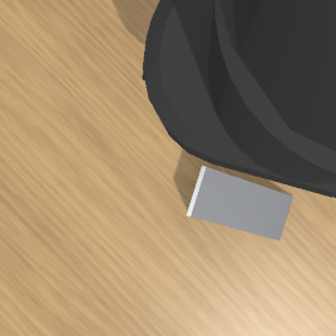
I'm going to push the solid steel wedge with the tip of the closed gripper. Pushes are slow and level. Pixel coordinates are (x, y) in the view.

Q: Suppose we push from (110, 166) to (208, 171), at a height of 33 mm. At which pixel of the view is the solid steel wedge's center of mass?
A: (228, 200)

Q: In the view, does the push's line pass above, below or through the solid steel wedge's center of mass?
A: Above it

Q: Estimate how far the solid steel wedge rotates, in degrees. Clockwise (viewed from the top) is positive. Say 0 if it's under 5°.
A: 8
